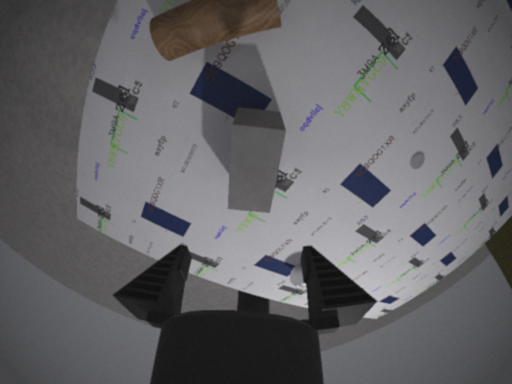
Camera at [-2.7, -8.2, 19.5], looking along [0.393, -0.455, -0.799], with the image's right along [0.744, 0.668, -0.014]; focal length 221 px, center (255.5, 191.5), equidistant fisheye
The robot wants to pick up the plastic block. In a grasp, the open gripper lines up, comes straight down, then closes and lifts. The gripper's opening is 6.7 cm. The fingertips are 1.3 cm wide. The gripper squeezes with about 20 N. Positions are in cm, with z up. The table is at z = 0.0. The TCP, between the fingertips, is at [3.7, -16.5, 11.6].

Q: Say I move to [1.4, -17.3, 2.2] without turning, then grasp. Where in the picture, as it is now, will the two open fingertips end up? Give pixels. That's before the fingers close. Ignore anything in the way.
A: [189, 160] and [262, 159]

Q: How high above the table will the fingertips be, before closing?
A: 2.2 cm

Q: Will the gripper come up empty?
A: Yes.
